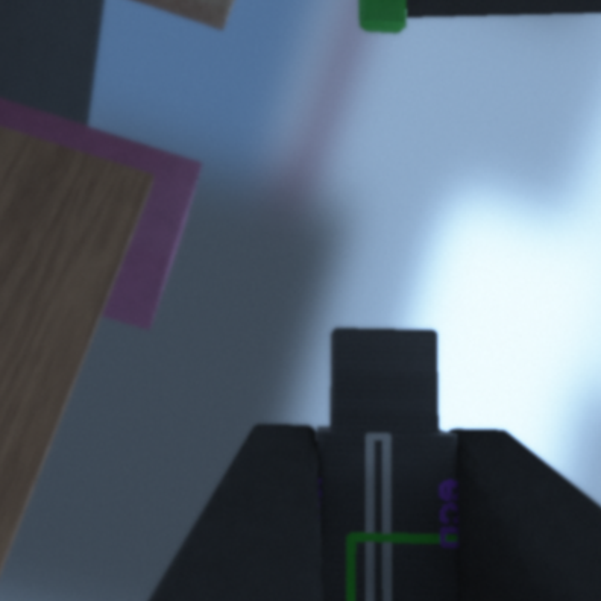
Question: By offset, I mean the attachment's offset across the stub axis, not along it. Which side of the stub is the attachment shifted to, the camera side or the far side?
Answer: The camera side, 1.0 mm.
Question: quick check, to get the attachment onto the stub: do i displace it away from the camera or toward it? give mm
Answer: away from the camera, 1.0 mm
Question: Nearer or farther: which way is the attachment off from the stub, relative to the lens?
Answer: Nearer
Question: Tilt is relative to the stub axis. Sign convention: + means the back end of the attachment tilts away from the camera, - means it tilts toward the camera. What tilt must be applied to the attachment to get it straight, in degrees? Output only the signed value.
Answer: +1.6
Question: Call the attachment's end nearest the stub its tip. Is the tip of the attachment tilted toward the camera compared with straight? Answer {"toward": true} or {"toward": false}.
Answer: {"toward": false}
